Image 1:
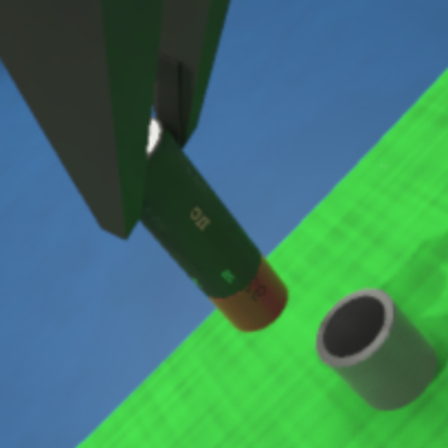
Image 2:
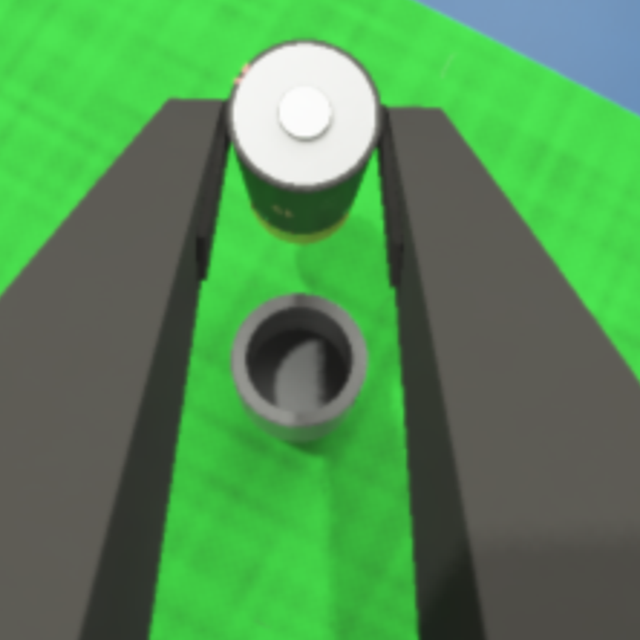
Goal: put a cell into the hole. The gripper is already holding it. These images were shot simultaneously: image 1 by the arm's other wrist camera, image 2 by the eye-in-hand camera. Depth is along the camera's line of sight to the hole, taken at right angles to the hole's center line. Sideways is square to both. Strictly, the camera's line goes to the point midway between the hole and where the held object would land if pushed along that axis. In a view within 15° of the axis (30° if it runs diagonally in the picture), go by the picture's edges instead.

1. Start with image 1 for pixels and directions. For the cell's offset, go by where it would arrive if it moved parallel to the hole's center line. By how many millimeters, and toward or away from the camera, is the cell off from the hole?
24.1 mm away from the camera.

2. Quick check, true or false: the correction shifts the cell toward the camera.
True

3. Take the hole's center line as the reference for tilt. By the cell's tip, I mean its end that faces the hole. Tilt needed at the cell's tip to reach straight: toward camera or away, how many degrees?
Toward, 9°
